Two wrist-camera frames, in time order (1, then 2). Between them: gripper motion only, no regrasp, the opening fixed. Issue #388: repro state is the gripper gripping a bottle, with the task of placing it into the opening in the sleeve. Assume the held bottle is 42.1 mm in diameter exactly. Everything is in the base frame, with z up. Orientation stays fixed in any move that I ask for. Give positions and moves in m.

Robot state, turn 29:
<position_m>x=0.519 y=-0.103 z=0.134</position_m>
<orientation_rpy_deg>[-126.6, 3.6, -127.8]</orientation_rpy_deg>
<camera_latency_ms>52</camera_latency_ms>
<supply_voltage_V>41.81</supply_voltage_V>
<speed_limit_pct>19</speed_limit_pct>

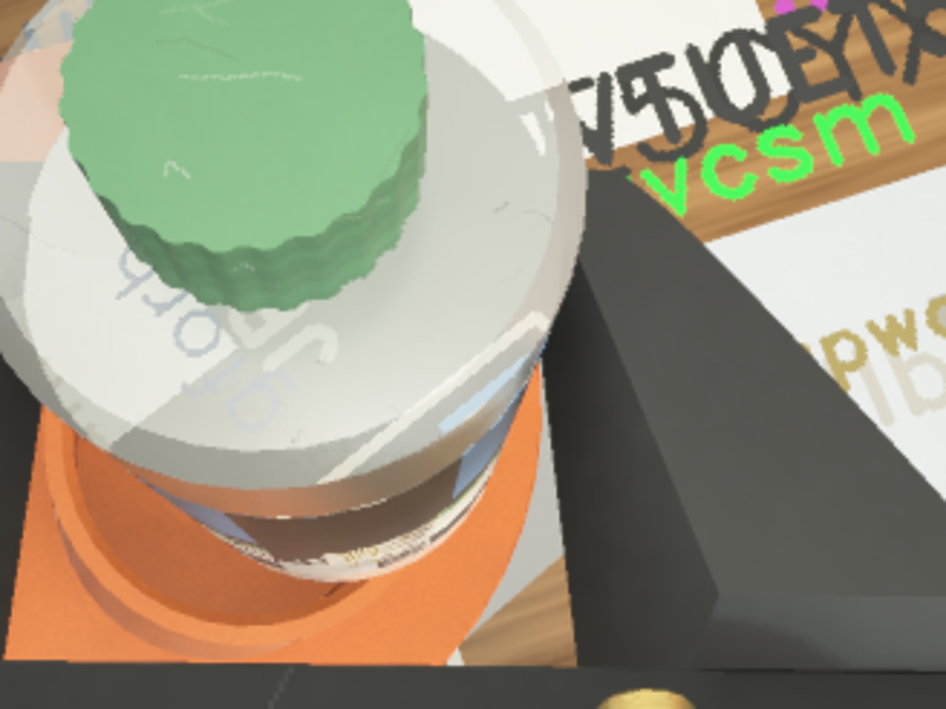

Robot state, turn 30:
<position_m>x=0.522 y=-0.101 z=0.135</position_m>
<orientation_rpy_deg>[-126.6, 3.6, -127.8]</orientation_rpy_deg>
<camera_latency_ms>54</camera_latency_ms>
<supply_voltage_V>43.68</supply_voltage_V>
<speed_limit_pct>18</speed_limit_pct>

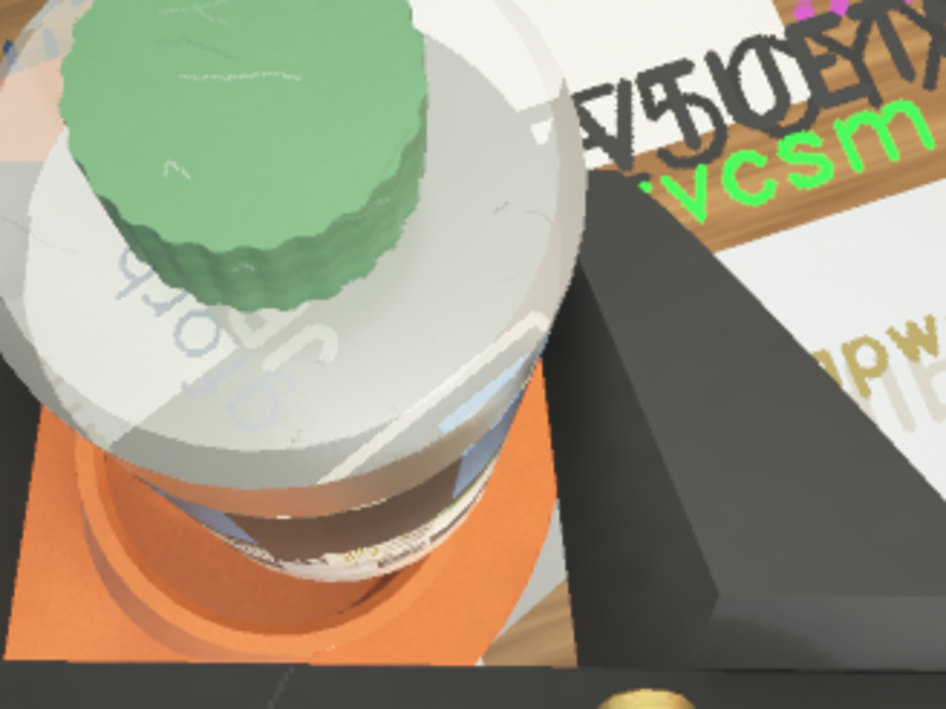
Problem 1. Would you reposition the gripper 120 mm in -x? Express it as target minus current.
x=-0.120 y=0.000 z=0.000
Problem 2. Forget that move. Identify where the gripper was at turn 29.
x=0.519 y=-0.103 z=0.134
